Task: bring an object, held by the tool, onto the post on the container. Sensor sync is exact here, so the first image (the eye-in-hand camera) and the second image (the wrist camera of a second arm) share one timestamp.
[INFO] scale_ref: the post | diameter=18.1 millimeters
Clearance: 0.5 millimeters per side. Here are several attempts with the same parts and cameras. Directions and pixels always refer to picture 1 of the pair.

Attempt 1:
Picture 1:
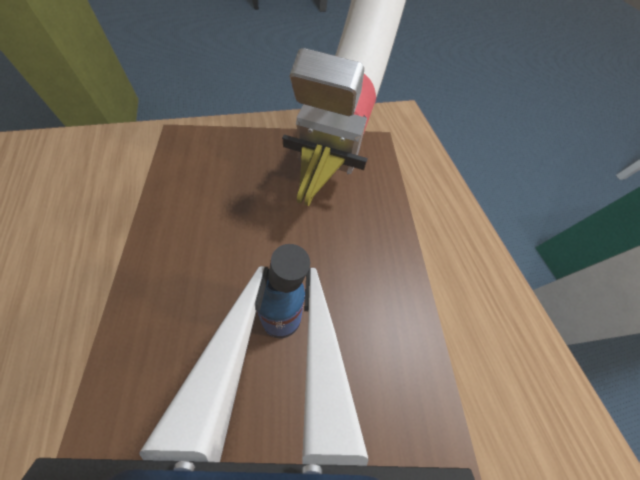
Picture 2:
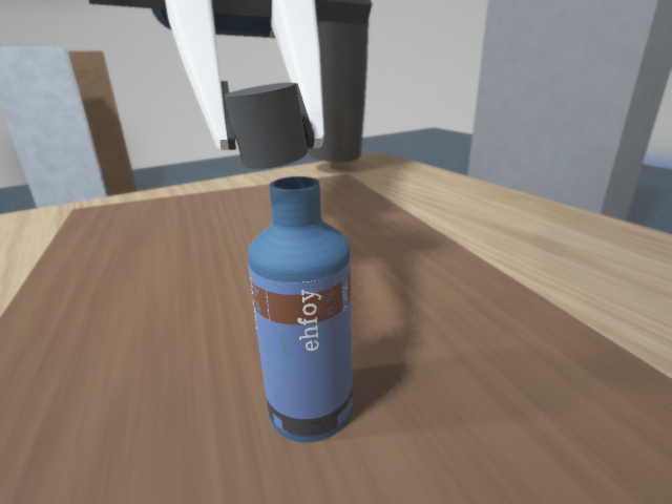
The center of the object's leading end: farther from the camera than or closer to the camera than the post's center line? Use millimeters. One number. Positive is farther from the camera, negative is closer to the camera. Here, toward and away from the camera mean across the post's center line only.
-0.8

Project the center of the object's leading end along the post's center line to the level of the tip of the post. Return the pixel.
x=286, y=281

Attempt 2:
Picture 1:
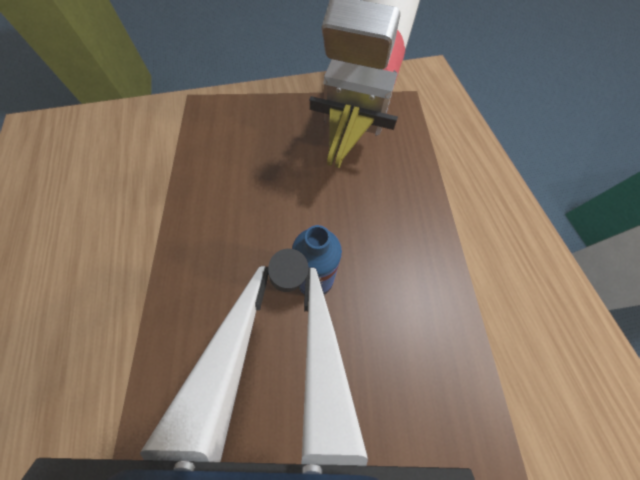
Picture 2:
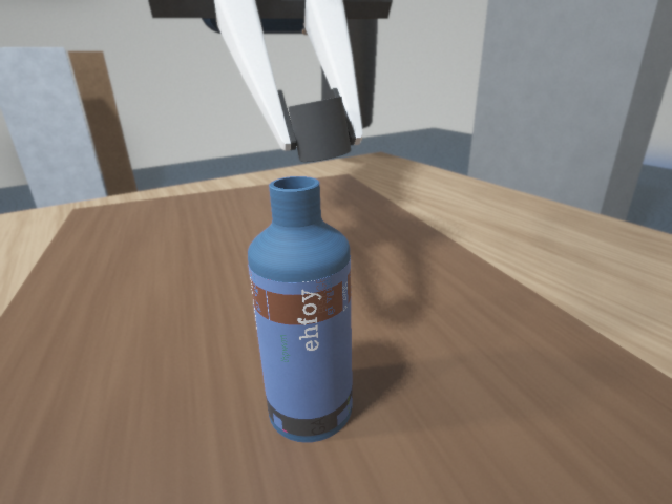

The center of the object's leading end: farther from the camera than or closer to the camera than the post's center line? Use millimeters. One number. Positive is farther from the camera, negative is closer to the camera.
-25.9

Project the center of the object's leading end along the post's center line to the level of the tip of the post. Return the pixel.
x=286, y=275

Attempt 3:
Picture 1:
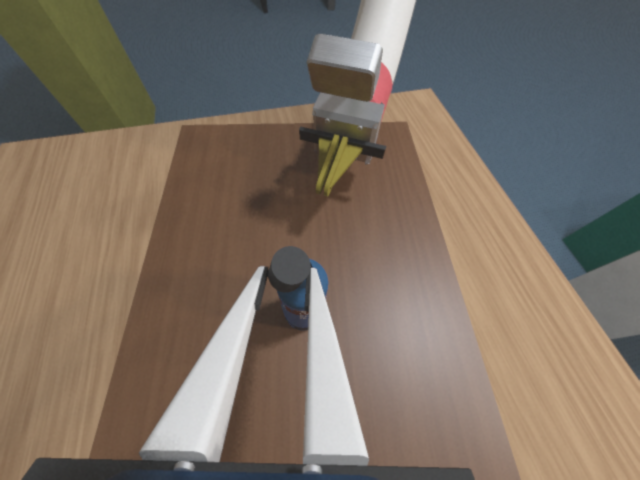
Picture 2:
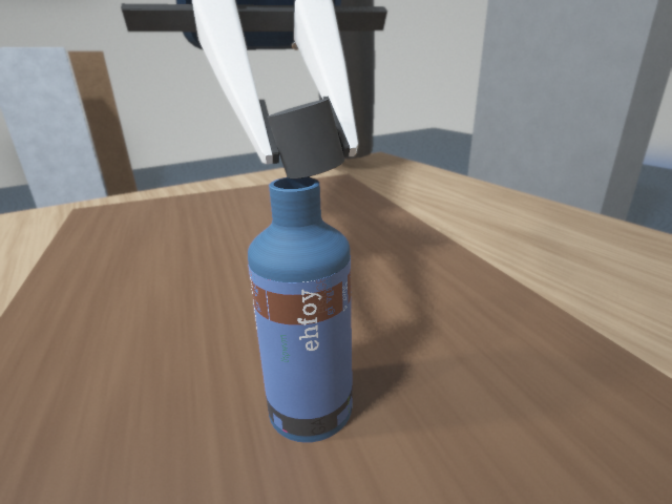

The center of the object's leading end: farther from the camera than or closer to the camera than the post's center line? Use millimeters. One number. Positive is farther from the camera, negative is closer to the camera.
-4.5

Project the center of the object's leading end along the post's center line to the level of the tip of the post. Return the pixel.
x=286, y=276

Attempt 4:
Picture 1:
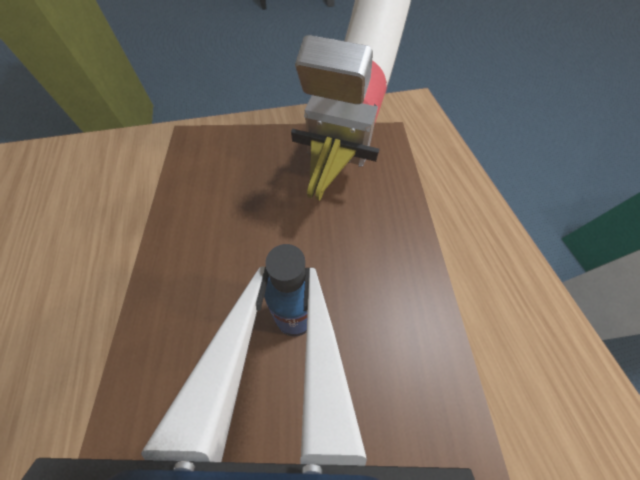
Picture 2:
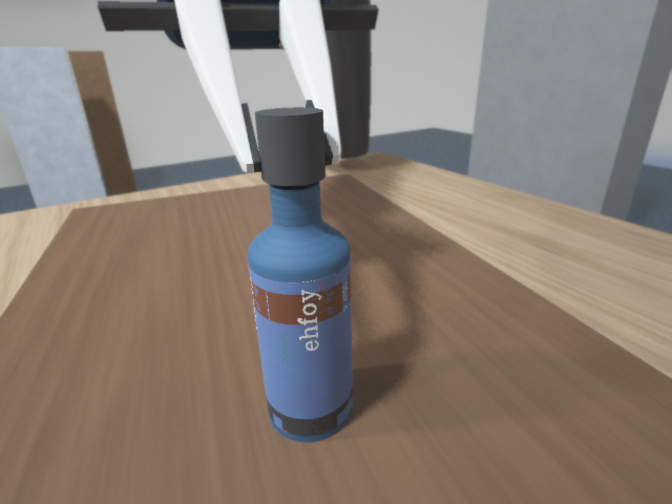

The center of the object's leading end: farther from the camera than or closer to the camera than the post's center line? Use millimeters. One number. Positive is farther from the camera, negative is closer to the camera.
0.0

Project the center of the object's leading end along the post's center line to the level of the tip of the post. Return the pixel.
x=288, y=276

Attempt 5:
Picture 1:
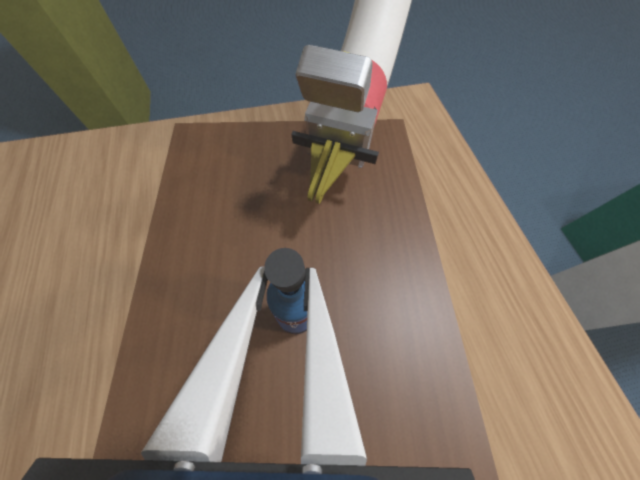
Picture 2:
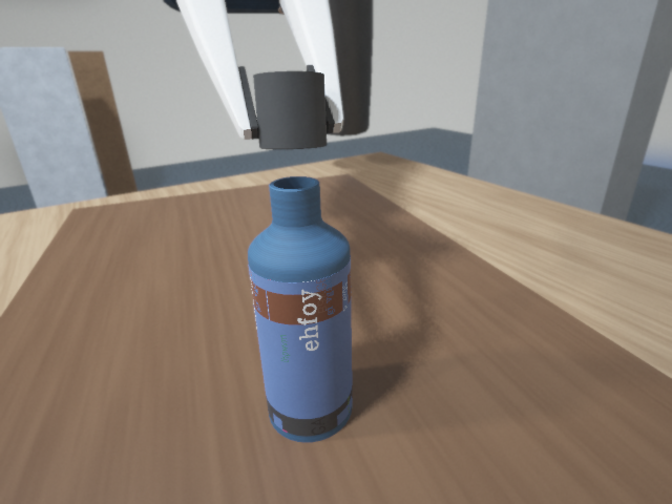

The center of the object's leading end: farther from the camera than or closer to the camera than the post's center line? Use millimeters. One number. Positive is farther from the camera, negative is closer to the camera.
2.8

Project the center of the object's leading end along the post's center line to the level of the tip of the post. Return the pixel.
x=289, y=280
